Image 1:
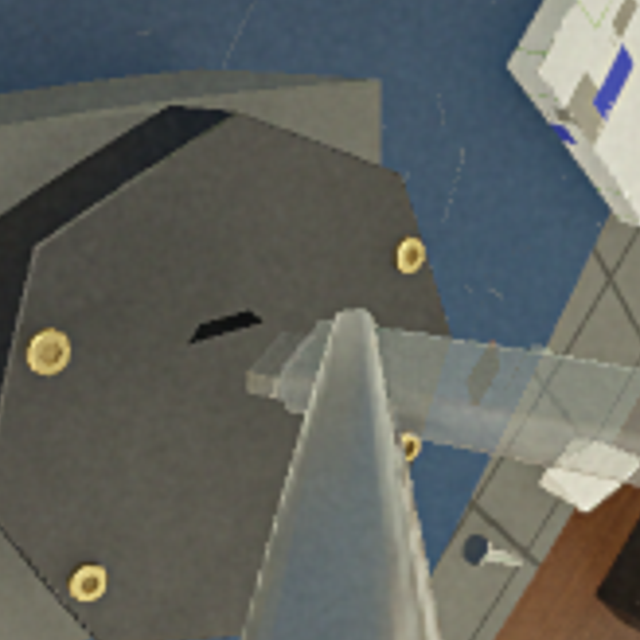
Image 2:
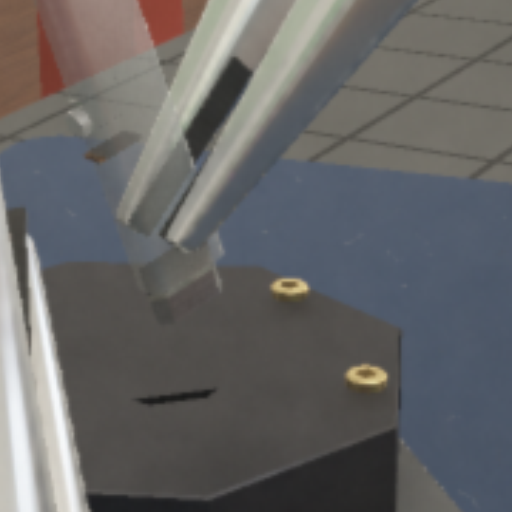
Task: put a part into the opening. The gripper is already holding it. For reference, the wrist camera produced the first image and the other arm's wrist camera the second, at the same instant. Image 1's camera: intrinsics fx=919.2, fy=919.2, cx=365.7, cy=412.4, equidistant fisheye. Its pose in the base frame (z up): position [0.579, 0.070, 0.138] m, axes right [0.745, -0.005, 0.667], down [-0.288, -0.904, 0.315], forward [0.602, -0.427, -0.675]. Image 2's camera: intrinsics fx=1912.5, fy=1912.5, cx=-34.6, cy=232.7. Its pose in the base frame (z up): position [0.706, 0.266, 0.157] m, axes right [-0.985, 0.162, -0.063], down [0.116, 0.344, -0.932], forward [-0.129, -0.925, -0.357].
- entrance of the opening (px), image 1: (226, 325)
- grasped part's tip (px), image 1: (267, 356)
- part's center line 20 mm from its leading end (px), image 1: (407, 382)
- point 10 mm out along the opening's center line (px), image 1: (268, 343)
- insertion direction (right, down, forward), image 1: [-0.67, -0.32, 0.68]
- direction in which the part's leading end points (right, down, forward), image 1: [-0.86, -0.18, 0.49]
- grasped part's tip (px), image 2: (194, 307)
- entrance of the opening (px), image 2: (176, 397)
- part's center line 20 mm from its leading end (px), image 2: (151, 185)
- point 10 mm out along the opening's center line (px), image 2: (174, 333)
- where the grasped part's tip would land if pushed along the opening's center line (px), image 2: (196, 395)
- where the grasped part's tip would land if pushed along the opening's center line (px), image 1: (208, 329)
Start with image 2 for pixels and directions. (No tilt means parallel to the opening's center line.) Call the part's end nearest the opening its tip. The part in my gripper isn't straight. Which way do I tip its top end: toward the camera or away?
Away from the camera.
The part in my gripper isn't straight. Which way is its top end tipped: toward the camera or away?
Toward the camera.
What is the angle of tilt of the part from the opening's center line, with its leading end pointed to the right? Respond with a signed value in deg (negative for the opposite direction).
15.8
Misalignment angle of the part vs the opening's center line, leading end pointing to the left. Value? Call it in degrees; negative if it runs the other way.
-15.8
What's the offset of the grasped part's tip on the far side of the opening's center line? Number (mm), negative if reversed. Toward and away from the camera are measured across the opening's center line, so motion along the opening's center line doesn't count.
0.7
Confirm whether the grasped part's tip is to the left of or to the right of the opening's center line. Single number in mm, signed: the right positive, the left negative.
2.8
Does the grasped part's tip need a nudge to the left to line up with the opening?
yes
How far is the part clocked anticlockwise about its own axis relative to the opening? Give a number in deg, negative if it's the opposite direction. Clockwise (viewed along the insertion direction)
20.6
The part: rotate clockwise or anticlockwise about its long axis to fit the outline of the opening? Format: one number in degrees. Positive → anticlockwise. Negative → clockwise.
-20.6
